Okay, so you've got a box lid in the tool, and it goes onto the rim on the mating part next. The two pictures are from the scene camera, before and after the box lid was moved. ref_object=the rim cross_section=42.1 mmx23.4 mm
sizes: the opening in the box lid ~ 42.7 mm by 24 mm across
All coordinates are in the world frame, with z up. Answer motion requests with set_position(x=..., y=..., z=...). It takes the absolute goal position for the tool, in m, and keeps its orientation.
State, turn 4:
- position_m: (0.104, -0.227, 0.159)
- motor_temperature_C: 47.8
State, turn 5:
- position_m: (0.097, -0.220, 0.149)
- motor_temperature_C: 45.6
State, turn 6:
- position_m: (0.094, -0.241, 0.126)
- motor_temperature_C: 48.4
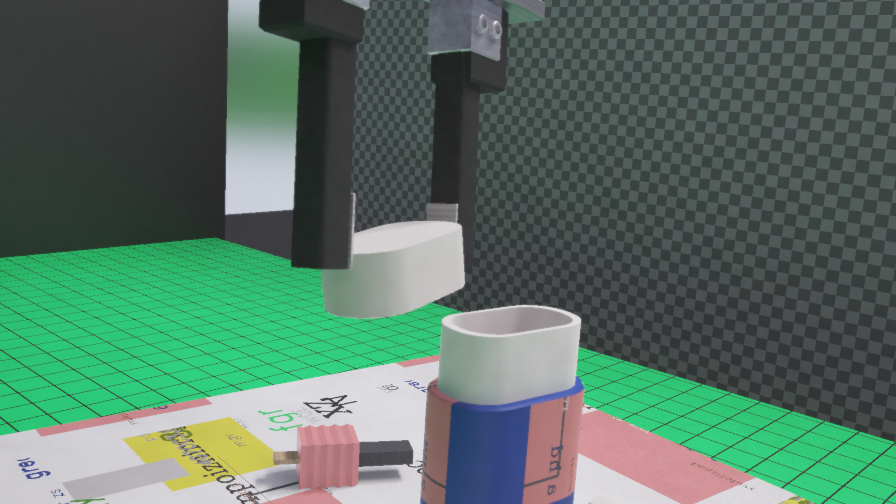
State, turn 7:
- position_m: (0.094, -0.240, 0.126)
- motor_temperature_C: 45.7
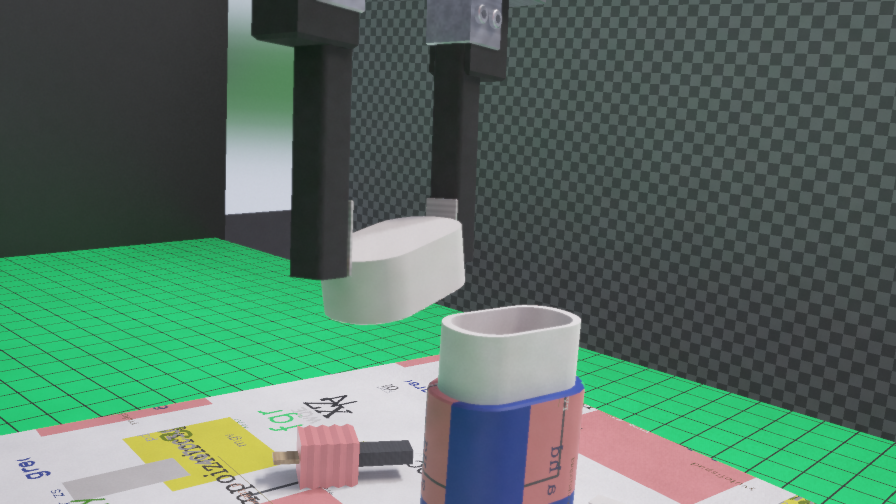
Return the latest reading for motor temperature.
45.7 C
